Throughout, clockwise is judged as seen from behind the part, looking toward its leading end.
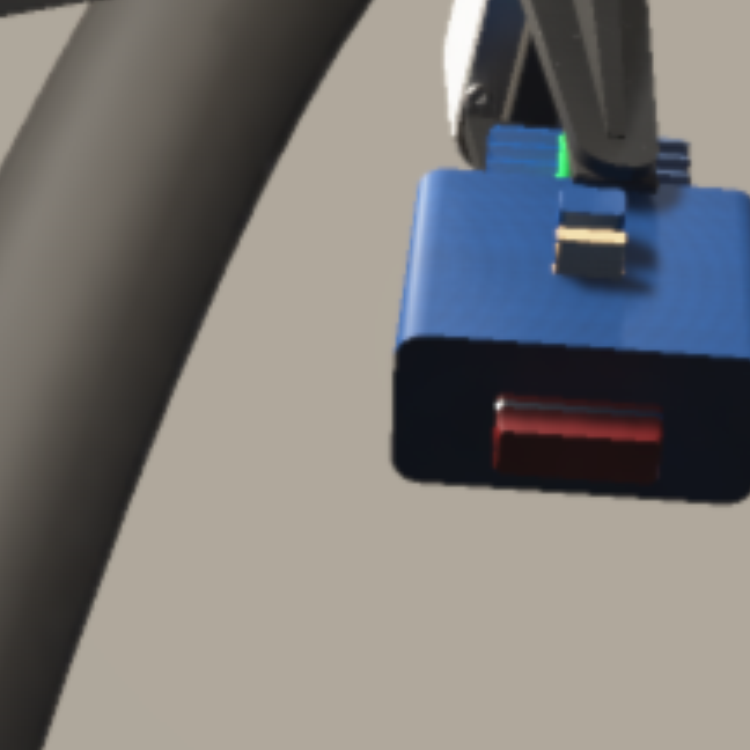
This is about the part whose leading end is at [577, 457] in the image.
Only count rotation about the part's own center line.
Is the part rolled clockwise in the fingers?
yes
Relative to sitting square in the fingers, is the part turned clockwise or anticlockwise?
clockwise
